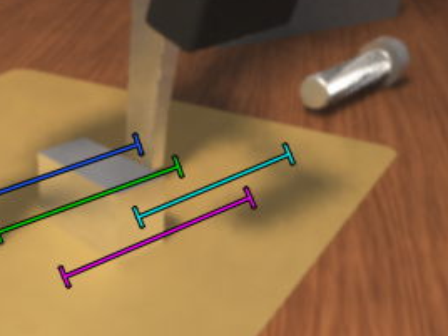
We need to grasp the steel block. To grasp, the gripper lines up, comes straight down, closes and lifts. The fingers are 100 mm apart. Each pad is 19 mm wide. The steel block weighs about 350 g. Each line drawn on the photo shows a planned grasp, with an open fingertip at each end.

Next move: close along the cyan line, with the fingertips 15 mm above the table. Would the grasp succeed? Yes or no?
No
